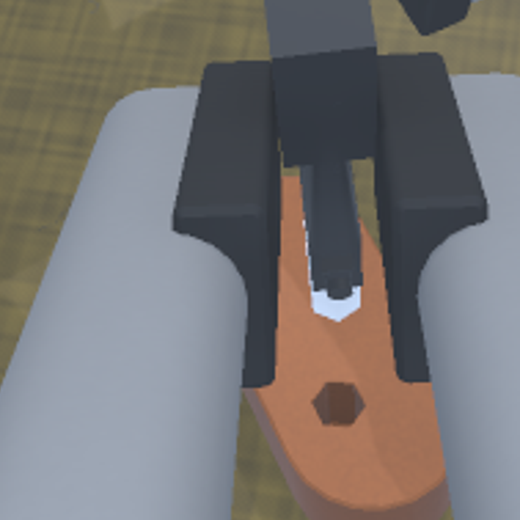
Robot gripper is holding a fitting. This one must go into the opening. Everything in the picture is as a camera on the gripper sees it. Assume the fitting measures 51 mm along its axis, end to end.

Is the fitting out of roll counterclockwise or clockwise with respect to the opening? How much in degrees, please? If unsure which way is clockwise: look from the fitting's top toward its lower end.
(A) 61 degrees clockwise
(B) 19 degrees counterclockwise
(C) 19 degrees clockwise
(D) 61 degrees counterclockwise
C
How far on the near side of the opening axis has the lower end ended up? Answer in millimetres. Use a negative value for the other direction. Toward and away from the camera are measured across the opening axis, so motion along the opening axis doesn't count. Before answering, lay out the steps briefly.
Lower end at (335, 302), opening at (338, 403)
Gap along the axis ≈ 29.3 mm
Pushed straight in, it lands at (344, 414)
Its miss has a component of 10.5 px to the near side
Scale that way ≈ 8.14 px/mm
Offset = 10.5 / 8.14 = 1.3 mm
So: 1.3
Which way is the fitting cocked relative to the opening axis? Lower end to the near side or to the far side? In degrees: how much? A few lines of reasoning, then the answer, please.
If it were straight, the fitting would be seen about 26° from end-on
It's seen about 24° from end-on
Its top leans 26 - 24 = 2° to the near side, so its lower end points to the far side
So: 2 degrees to the far side
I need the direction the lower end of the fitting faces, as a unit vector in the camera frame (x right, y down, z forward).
[0.10, 0.48, 0.87]
